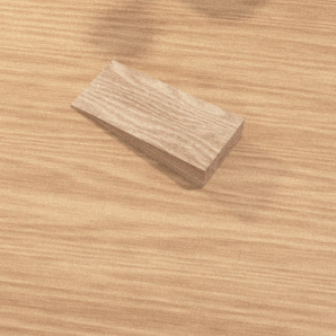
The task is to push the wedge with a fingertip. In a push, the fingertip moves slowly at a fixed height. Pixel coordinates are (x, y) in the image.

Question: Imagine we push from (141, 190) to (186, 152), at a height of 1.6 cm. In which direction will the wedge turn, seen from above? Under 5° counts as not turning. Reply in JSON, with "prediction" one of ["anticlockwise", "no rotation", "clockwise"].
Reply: {"prediction": "anticlockwise"}
